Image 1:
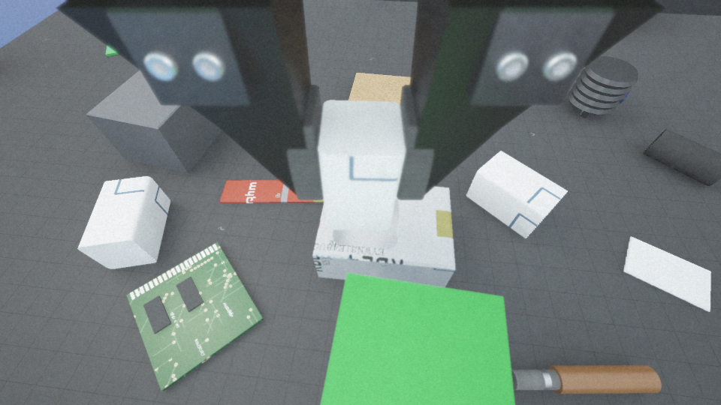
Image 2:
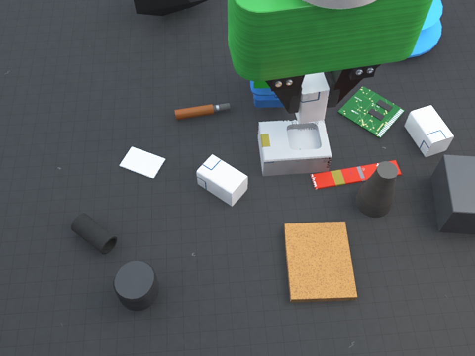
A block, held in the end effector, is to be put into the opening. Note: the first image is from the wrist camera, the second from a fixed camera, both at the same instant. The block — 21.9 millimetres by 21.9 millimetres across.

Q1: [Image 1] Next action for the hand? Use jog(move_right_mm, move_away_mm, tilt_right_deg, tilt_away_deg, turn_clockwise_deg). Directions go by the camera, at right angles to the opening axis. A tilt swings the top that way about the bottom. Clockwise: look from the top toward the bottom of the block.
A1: jog(3.4, 8.1, -2, 0, 6)

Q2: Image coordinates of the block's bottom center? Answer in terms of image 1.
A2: (358, 204)

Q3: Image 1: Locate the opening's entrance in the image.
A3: (366, 219)

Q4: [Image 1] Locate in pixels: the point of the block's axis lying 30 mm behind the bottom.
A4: (361, 142)

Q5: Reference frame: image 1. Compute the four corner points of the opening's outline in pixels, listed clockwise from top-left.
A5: (340, 191), (399, 196), (397, 250), (330, 243)

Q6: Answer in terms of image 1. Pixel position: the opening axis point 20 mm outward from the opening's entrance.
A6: (367, 190)

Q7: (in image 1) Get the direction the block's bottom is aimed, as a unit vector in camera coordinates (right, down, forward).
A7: [-0.03, 0.58, 0.81]

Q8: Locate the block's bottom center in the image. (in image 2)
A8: (308, 111)

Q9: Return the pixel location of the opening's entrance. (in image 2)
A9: (304, 136)

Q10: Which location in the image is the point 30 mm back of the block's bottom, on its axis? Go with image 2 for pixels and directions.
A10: (311, 87)

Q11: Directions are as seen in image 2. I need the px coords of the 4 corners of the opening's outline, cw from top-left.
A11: (285, 124), (317, 122), (322, 148), (290, 150)

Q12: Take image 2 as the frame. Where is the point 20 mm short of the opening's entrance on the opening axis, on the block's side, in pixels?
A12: (306, 121)

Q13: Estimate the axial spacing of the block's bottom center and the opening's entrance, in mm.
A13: 22.3 mm

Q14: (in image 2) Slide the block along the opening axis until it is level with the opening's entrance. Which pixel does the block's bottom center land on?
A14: (305, 128)

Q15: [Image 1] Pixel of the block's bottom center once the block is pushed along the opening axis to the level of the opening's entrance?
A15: (358, 235)

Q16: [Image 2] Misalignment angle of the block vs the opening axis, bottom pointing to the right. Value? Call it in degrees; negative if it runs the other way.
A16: 2

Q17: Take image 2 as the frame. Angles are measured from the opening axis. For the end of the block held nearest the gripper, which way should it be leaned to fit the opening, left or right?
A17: right
